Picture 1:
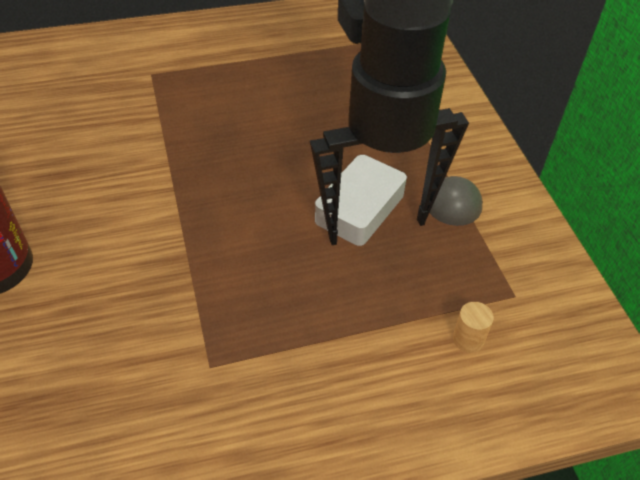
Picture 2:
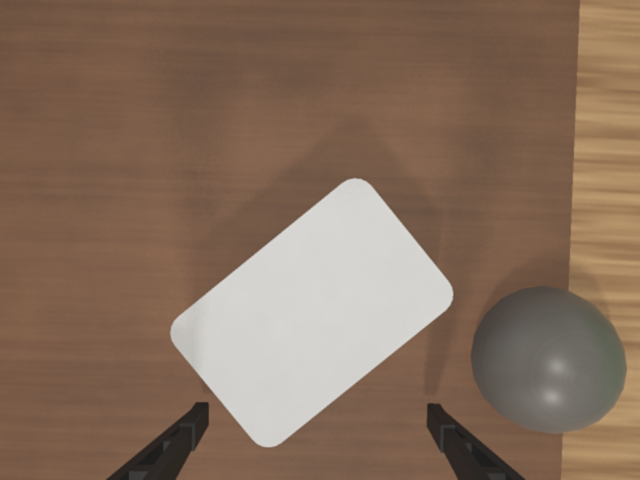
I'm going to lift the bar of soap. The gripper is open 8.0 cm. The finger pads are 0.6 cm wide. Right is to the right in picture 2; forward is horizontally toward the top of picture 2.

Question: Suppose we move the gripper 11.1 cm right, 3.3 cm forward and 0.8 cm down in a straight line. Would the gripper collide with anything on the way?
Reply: Yes.
